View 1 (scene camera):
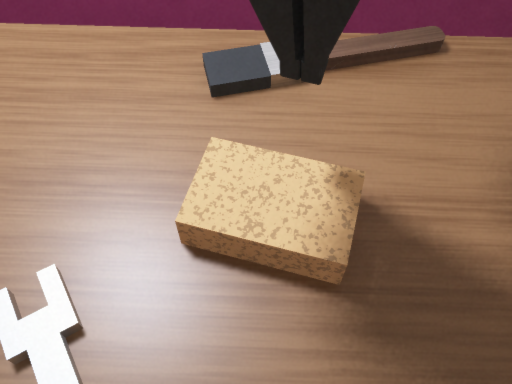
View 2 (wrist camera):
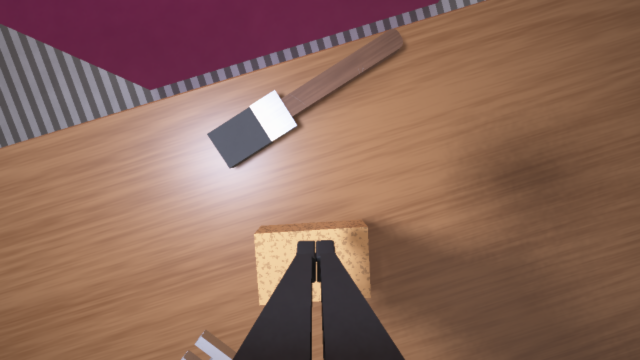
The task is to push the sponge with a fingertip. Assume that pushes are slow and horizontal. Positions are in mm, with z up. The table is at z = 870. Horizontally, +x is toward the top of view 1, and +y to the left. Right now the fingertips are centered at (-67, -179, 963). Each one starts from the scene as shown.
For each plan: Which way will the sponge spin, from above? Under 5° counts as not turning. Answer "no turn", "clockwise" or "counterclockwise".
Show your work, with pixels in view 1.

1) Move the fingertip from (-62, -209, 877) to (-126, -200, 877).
Center of mass: (272, 207)
Path: (337, 163) to (333, 252)
Looking along the push, its line passes 38 mm left of the center of mass.
Pushing on the left turns it clockwise.
Answer: clockwise

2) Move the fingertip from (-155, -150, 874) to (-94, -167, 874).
Center of mass: (272, 207)
Path: (245, 301) to (274, 207)
The line of the push goes through the center of mass.
That leaves almost no lever to turn it.
Answer: no turn

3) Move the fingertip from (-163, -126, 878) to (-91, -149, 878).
Center of mass: (272, 207)
Path: (200, 313) to (245, 199)
Looking along the push, its line passes 19 mm left of the center of mass.
Pushing on the left turns it clockwise.
Answer: clockwise
